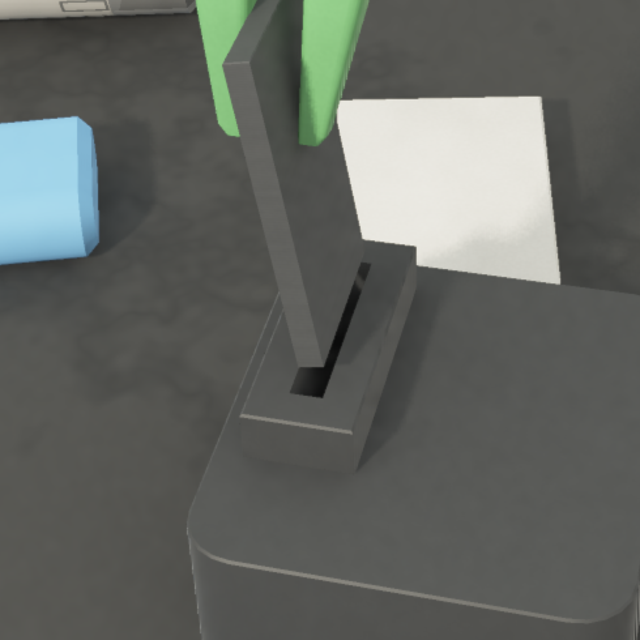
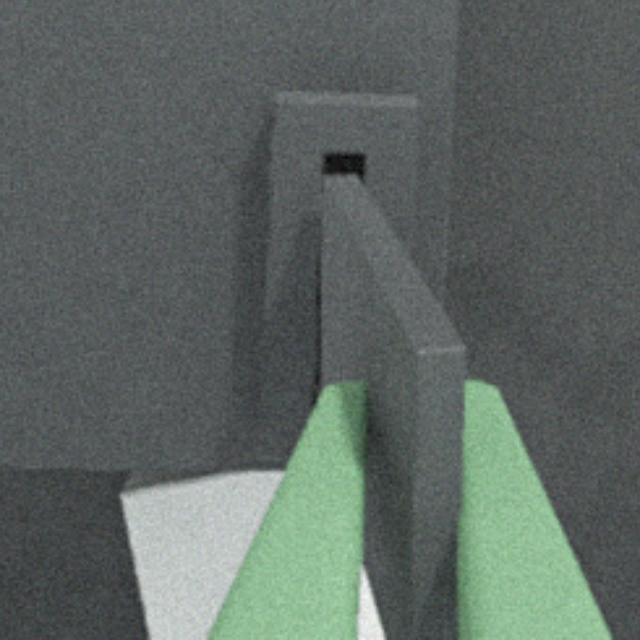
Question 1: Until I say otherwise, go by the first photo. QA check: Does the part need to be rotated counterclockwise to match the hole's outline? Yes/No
No
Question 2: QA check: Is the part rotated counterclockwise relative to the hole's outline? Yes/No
Yes
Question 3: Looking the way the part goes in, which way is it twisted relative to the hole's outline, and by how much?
Counterclockwise, 2°
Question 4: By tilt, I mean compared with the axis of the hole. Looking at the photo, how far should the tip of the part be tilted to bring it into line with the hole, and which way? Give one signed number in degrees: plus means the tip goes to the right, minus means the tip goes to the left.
-9°
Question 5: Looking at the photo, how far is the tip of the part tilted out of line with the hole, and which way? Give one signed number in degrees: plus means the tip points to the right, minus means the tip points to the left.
9°
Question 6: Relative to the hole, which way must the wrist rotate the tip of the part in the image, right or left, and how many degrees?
Left, 9 degrees
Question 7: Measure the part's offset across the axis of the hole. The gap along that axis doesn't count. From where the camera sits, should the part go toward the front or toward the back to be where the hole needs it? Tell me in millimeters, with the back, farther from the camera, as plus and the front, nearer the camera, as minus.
-1.5 mm
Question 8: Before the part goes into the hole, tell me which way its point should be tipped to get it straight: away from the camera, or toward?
Away
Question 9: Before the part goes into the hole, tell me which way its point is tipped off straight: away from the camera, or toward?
Toward
